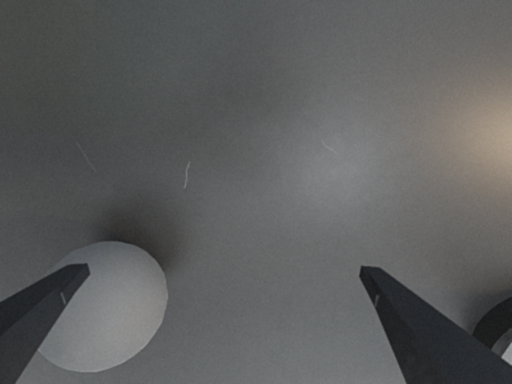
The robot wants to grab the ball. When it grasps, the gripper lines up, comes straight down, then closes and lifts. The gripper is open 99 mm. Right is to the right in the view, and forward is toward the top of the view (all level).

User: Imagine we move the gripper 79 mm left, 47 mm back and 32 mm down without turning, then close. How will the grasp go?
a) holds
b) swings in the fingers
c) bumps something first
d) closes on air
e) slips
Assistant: a

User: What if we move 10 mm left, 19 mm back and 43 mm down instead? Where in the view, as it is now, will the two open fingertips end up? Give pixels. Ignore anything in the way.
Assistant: (123, 243) and (307, 244)

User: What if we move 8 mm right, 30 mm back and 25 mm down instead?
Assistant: (149, 284) and (349, 286)

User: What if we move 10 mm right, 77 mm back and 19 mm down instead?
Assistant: (163, 358) and (344, 359)

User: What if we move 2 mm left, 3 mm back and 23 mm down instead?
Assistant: (114, 239) and (335, 242)

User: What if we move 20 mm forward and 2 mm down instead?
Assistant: (78, 218) and (366, 221)

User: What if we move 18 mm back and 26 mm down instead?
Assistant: (129, 261) and (334, 263)

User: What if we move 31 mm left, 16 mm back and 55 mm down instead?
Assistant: (95, 228) and (267, 229)
